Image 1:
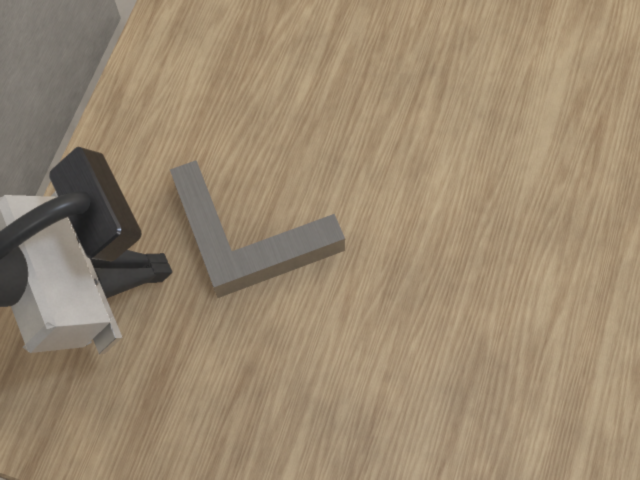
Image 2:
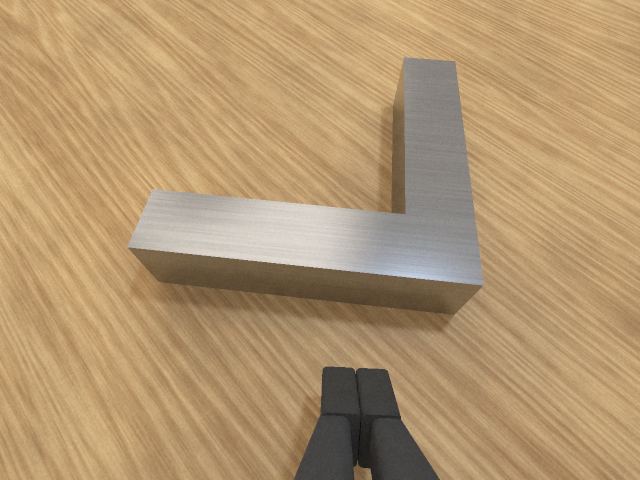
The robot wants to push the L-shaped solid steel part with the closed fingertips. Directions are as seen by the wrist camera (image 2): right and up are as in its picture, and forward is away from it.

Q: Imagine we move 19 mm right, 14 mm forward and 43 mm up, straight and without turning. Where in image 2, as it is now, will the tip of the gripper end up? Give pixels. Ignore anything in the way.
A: (409, 232)

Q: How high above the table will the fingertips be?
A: 22 mm

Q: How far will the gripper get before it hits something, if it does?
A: About 27 mm

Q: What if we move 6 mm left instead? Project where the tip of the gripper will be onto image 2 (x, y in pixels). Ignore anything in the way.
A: (331, 391)
